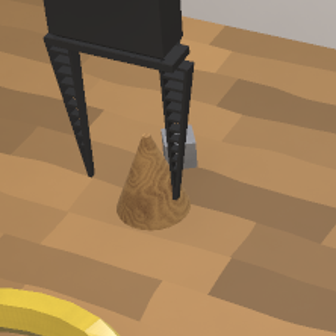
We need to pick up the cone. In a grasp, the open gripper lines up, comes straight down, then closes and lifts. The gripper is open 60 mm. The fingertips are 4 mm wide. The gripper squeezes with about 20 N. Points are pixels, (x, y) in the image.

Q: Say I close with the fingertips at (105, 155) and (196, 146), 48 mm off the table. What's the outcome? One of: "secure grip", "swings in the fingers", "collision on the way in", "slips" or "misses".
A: secure grip
